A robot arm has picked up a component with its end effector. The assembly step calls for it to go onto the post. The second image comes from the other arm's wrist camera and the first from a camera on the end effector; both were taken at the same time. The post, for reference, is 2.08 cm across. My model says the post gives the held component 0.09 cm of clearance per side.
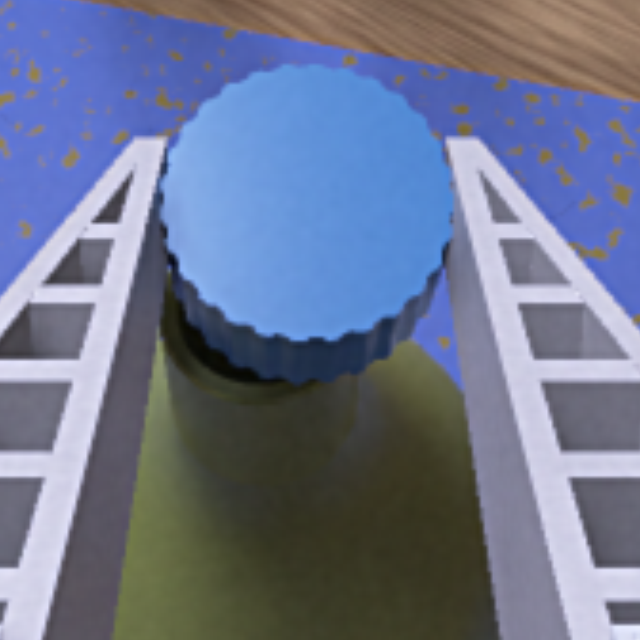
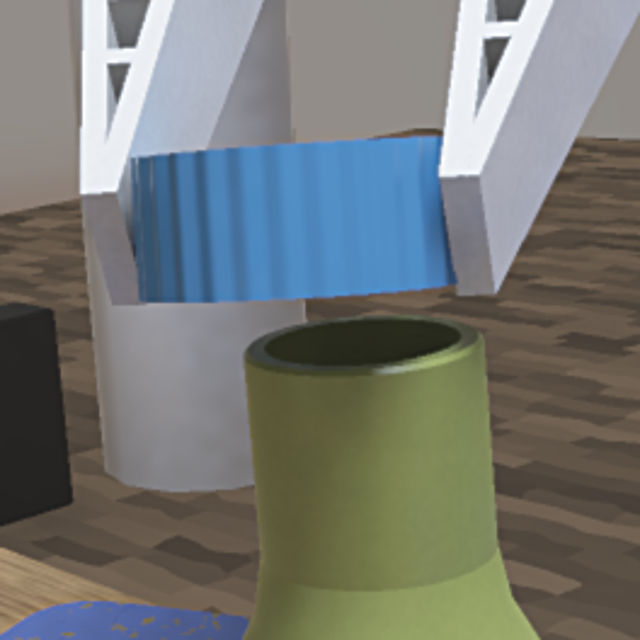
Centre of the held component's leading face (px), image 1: [305, 243]
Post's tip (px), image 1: [261, 303]
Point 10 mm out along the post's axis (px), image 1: [258, 250]
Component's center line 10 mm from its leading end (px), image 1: [307, 202]
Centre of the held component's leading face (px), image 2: [298, 291]
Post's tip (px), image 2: [362, 341]
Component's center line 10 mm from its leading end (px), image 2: [291, 174]
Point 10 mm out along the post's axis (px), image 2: [353, 228]
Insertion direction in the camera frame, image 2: [0.09, 0.98, 0.16]
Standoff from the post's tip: 5 mm
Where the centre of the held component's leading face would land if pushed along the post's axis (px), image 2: [303, 352]
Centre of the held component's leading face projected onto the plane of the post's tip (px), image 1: [305, 271]
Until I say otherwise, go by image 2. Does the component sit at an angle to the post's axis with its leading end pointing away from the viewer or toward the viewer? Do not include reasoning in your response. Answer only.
Toward
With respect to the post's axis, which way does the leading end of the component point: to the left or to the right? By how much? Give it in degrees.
Left, 1°
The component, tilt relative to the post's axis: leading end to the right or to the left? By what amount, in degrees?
Left, 1°
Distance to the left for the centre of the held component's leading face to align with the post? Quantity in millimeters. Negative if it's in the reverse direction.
-5
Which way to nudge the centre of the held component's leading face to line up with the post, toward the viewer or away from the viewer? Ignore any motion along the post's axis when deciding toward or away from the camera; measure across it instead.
Away
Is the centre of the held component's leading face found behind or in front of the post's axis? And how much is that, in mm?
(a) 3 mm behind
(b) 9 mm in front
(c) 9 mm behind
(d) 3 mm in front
d
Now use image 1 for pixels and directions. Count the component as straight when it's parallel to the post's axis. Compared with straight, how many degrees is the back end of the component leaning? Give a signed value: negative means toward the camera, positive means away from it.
-10°
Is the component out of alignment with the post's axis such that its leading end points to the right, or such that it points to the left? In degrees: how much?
Left, 1°
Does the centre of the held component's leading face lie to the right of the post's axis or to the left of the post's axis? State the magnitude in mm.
Right, 5 mm
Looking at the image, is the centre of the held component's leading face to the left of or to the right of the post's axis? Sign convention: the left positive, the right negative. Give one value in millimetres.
-5
